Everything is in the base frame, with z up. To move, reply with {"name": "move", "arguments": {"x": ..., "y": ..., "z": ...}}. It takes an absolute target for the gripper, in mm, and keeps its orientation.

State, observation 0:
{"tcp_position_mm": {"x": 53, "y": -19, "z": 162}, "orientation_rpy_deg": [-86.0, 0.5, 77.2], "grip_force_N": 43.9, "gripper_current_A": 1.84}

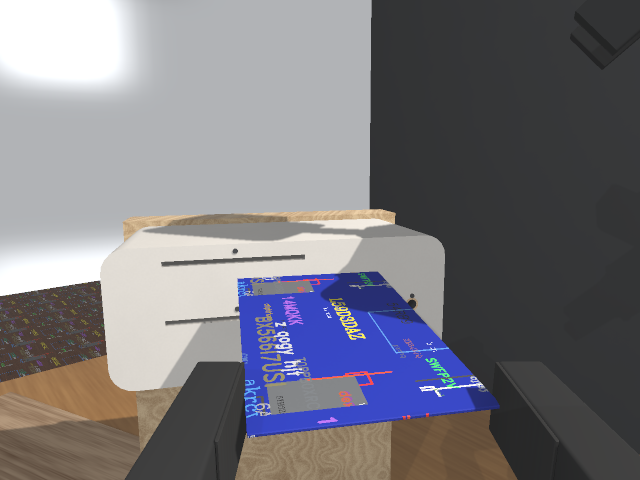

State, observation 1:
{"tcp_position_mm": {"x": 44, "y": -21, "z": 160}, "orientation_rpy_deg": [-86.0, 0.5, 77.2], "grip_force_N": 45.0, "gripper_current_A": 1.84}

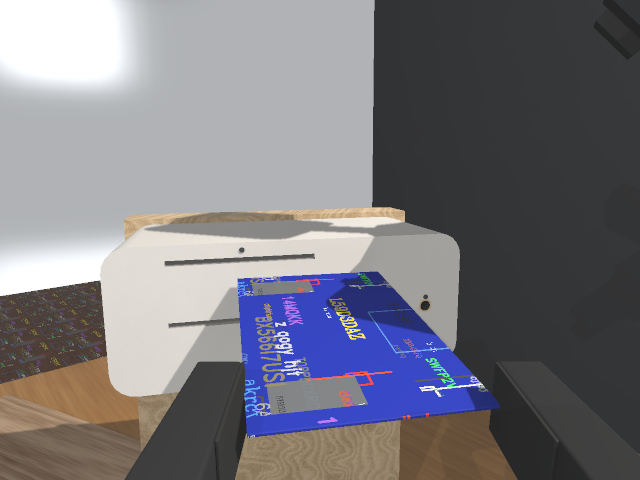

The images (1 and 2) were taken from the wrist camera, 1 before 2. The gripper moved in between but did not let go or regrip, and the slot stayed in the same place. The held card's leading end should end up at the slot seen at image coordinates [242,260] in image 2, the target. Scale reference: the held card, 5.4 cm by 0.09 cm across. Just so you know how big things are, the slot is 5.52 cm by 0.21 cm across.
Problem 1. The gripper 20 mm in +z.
{"name": "move", "arguments": {"x": 44, "y": -21, "z": 180}}
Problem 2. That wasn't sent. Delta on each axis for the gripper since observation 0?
{"x": -9, "y": -2, "z": -2}
